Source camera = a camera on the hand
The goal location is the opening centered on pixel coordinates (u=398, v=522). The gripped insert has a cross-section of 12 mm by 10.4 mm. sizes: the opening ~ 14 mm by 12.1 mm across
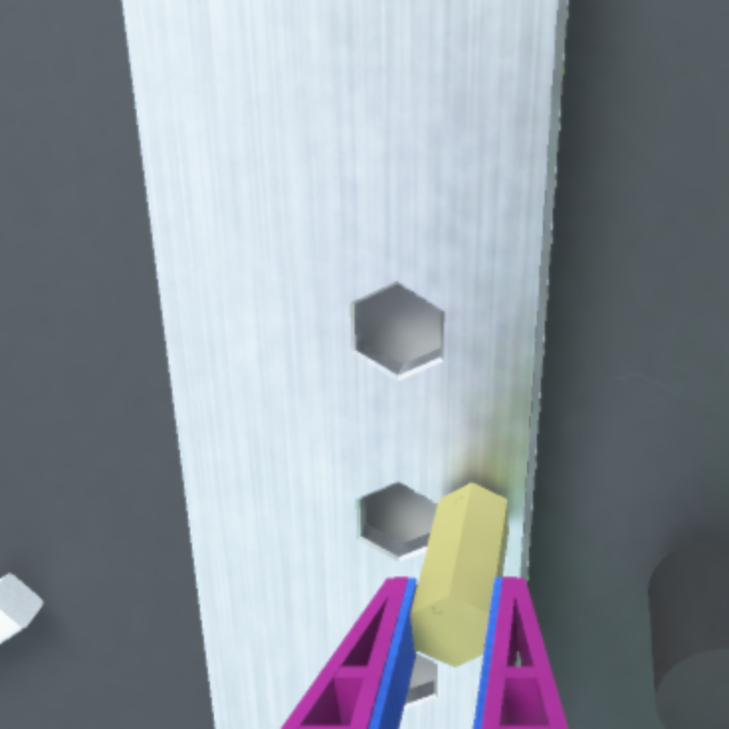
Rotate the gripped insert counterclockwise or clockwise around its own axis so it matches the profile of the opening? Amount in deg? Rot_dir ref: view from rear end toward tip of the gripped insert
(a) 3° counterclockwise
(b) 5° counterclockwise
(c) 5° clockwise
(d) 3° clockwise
c
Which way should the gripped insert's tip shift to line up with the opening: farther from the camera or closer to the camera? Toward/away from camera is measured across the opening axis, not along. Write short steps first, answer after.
Tip at [474, 515], opening at [398, 522]
Gap along the axis ≈ 1.5 mm
Pushed straight in, it lands at [475, 510]
Its miss has a component of 29.3 px closer to the camera
Scale that way ≈ 5.36 px/mm
Offset = 29.3 / 5.36 = 5.5 mm
=> farther
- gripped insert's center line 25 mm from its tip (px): [455, 615]
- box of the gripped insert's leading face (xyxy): [439, 484, 508, 546]
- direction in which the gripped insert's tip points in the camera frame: [0.00, -0.52, 0.86]
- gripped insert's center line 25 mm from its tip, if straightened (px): [455, 615]
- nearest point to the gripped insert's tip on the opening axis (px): [396, 527]
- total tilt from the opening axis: 0°
